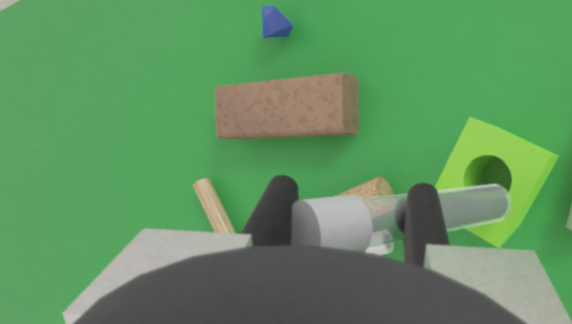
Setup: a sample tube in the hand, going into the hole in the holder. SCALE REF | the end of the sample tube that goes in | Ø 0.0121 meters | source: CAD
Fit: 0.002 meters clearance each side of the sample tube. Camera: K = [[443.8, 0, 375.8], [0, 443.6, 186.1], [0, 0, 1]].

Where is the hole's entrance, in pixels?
[486, 179]

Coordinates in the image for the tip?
[496, 202]

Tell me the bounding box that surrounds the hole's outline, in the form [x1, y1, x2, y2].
[463, 155, 511, 203]

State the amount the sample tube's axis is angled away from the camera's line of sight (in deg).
36°

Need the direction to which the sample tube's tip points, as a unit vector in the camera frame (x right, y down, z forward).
[0.77, -0.07, 0.64]

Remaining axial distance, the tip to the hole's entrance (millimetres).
Can't tell exactly from nearly end-on: roughly 0 to 10 mm. A look from the side would help.

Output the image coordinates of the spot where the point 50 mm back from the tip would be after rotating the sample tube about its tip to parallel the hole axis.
[458, 222]

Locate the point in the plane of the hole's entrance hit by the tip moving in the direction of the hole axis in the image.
[498, 201]

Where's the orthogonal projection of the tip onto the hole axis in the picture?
[484, 179]

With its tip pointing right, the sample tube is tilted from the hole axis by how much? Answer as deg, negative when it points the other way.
26

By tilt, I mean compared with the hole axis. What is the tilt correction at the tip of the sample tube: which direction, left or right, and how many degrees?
Left, 26°

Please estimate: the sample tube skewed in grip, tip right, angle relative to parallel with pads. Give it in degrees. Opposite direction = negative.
50

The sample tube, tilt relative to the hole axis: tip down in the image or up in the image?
up

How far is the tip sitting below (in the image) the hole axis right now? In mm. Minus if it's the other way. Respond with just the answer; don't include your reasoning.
7.1

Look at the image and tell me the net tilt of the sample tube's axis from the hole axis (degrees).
26°
